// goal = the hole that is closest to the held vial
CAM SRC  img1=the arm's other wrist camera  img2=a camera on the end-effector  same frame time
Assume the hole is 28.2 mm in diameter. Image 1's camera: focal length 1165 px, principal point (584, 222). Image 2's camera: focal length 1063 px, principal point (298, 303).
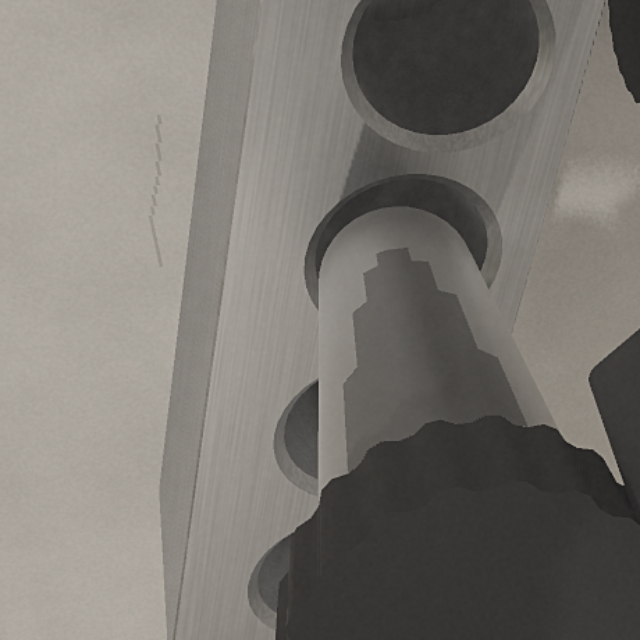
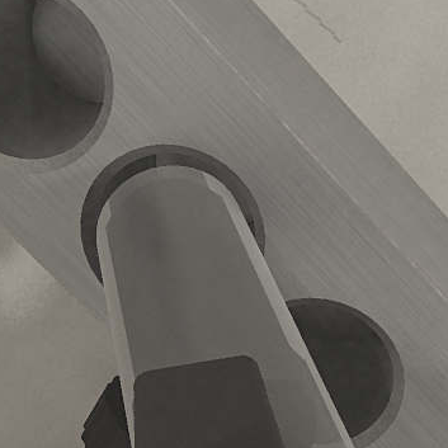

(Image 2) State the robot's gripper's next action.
Swing the held vial's back end 20° to the left and 6° toward the top of the picture, pivoting on its tip. Move the held vial 2 mm toward the bottom of the picture. Then guide it straight in.
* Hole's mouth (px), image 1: (405, 261)
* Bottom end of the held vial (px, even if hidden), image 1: (397, 280)
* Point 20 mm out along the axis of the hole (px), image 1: (433, 335)
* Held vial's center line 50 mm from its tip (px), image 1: (425, 396)
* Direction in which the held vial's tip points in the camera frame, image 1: [-0.22, -0.22, 0.95]
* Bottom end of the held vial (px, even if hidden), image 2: (170, 232)
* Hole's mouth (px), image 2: (172, 236)
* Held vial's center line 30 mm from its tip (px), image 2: (197, 318)
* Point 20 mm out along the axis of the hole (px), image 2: (143, 279)
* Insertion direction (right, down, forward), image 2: [0.11, -0.39, 0.92]
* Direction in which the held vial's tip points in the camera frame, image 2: [-0.23, -0.47, 0.85]
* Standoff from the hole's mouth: 4 mm
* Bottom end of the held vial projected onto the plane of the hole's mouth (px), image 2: (175, 224)
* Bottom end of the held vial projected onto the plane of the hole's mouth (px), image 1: (392, 266)

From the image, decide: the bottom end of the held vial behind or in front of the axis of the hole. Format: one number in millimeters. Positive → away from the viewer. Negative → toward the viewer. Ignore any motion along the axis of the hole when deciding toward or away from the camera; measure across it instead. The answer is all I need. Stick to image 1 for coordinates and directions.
0

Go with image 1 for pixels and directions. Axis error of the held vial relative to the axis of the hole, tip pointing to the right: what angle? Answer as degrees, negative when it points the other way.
1
